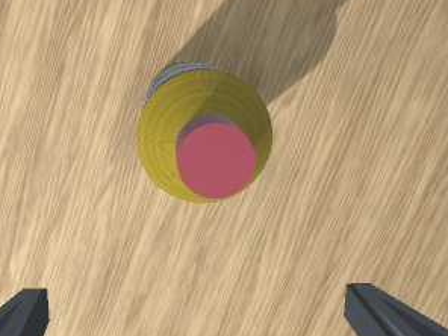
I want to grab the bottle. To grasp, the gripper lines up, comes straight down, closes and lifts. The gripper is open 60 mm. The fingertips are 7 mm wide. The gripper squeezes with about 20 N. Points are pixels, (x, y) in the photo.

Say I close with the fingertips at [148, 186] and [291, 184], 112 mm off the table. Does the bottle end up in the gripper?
No.
